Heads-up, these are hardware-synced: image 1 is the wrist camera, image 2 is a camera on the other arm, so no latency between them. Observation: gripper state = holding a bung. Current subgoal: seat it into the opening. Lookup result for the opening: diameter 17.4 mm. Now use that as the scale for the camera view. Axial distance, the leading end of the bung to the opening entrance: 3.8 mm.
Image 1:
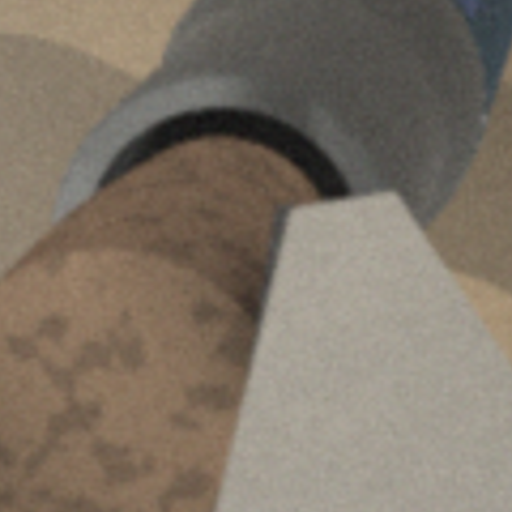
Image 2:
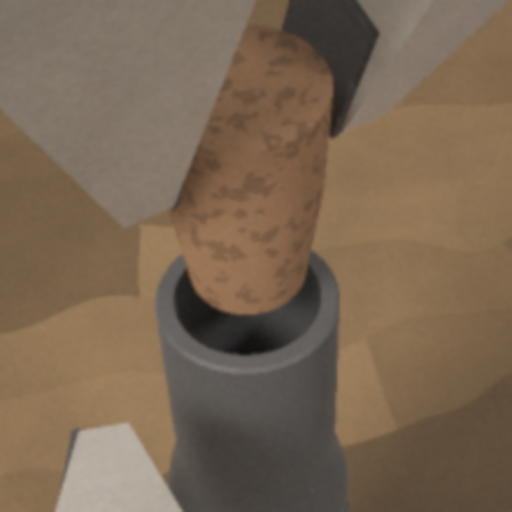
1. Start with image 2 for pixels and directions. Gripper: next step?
Swing the bung's back end 3° farther from the camera, pivoting on its leading end. Shift the bung 1.1 mm closer to the camera. Then slide it straight in.
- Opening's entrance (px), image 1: (223, 244)
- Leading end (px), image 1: (222, 245)
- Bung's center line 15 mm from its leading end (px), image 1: (169, 333)
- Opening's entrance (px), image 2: (247, 296)
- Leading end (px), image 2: (248, 267)
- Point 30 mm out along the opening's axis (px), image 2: (235, 98)
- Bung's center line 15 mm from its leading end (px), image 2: (243, 178)
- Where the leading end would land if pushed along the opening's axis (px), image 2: (249, 288)
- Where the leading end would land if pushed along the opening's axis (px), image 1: (233, 229)
